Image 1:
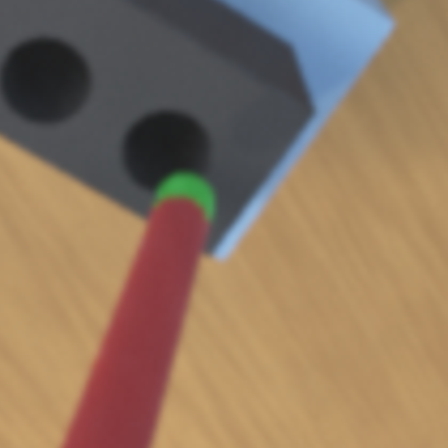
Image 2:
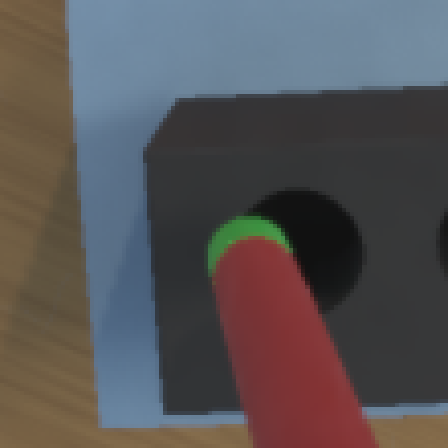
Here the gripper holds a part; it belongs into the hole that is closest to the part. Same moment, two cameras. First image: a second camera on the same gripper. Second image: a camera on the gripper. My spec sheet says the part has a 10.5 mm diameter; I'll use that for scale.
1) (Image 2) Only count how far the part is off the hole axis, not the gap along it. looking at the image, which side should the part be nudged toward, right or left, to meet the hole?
right
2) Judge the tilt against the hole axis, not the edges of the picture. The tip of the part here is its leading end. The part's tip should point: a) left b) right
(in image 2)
b
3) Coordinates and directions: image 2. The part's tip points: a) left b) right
a
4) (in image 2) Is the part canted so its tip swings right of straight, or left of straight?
Left
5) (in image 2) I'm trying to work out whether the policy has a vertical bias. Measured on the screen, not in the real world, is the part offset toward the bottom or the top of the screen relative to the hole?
Top
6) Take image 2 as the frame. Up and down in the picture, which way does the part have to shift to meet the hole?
Down
